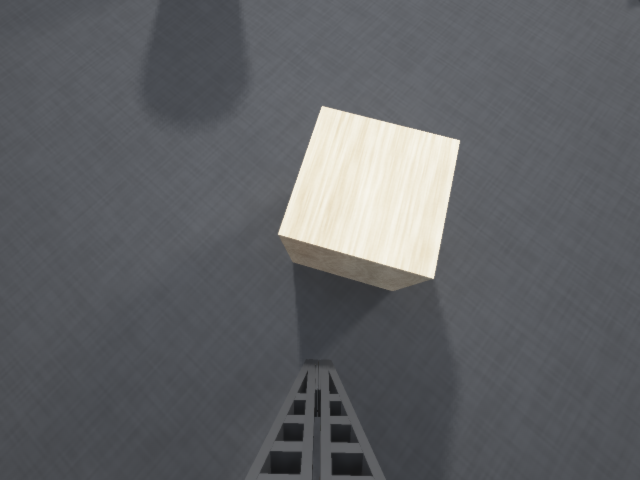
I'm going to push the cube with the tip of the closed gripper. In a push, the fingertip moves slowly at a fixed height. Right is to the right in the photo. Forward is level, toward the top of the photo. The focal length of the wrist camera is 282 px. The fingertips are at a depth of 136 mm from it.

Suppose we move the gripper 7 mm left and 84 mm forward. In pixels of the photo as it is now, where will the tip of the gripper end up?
(306, 208)

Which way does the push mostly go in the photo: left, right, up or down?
up

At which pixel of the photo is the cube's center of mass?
(362, 211)

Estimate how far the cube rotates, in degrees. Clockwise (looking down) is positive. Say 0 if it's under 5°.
36

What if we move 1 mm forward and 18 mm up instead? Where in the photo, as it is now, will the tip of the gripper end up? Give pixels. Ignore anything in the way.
(318, 377)

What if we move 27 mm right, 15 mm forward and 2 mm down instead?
(371, 340)

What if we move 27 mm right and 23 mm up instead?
(385, 383)
